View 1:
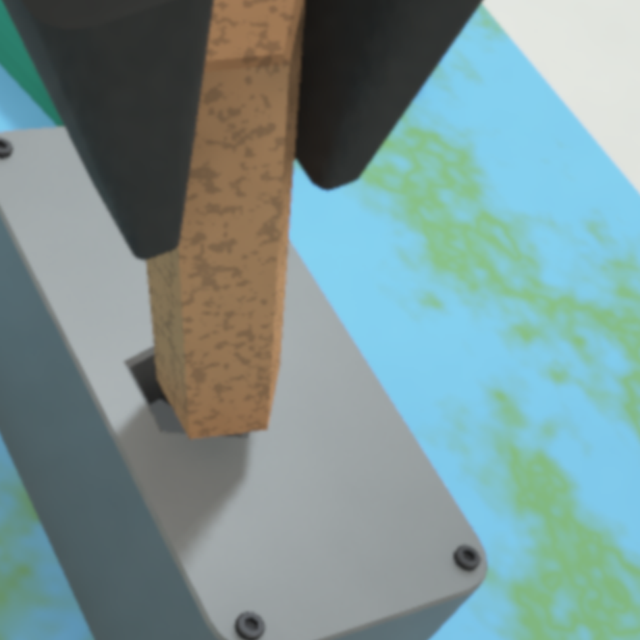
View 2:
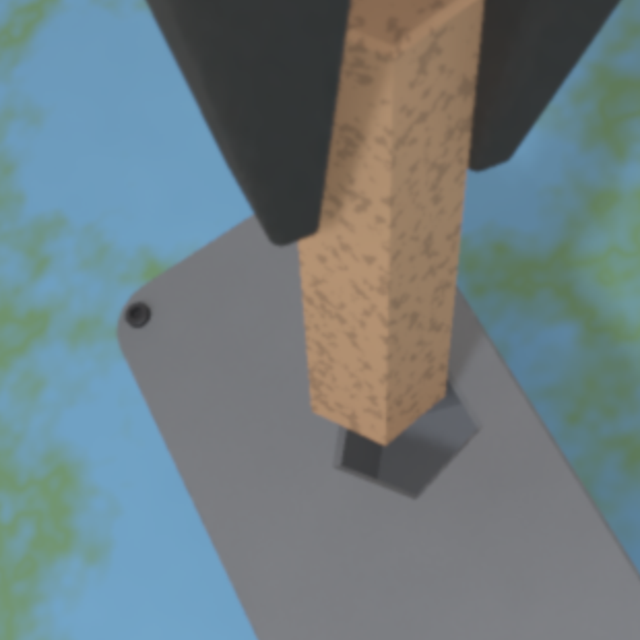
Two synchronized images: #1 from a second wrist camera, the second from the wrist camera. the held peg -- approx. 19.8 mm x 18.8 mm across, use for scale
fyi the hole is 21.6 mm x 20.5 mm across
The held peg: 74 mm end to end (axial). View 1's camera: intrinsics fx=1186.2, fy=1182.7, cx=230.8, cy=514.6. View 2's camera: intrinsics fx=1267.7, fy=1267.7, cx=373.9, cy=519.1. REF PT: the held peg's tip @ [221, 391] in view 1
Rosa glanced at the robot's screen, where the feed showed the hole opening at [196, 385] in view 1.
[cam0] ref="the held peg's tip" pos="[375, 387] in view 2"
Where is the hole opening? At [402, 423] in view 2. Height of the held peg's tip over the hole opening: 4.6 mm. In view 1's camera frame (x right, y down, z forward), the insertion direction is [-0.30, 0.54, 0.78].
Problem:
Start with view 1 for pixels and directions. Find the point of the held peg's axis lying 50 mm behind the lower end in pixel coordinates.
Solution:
[219, 169]

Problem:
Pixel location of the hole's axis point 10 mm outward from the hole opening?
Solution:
[214, 345]

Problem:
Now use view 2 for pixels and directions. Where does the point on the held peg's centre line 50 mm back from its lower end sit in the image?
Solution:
[376, 149]

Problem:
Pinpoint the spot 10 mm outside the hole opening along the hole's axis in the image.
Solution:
[383, 398]

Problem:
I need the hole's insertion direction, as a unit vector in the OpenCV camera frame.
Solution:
[0.30, 0.30, 0.91]

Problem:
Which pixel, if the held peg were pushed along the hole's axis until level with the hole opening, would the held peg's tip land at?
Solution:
[384, 399]

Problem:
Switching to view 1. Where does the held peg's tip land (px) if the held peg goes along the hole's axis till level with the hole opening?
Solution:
[213, 409]

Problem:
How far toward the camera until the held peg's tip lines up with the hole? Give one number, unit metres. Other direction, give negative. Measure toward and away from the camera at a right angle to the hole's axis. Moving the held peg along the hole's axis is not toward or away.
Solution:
-0.0032

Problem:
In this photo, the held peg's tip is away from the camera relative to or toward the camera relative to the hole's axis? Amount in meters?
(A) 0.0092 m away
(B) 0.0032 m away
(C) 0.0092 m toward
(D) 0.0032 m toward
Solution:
D

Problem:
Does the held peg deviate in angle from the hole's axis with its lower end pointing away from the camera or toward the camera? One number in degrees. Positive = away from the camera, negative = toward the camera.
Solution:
14

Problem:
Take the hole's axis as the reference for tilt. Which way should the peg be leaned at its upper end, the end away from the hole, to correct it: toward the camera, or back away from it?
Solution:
Back away from it

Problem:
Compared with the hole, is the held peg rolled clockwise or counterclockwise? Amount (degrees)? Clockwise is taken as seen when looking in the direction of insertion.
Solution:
0°

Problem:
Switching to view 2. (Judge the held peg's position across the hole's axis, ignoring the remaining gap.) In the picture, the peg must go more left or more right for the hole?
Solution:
More right

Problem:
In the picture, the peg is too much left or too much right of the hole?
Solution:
Too much left
